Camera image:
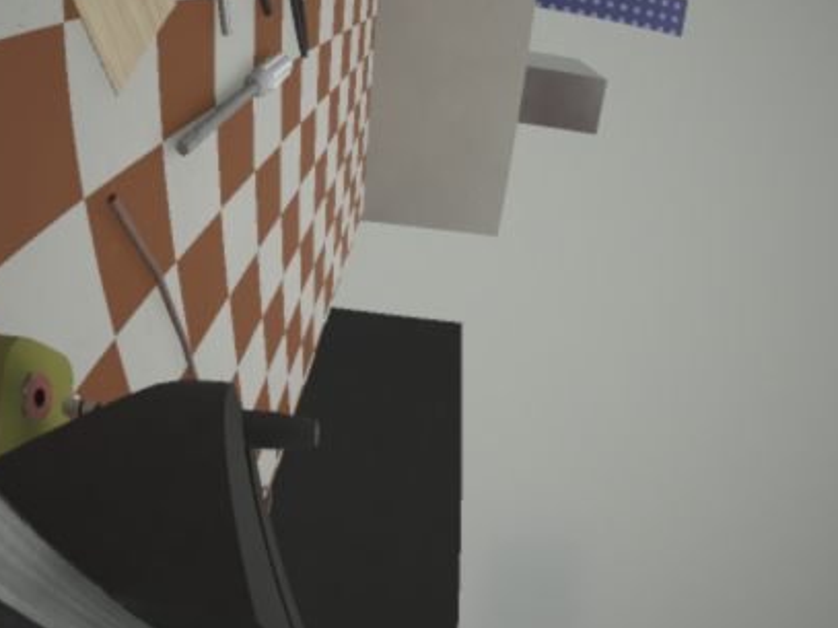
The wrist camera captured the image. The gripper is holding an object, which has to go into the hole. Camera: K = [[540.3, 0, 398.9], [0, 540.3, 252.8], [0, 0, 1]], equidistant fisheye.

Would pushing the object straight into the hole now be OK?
No. Move the object 1 mm up in the image. Then slide it straight in.
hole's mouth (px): (39, 397)
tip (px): (64, 406)
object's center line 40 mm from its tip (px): (265, 430)
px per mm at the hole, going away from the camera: 3.0
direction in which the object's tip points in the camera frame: [-1.00, -0.02, 0.00]
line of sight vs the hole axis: 53.0°
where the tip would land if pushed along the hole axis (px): (38, 402)
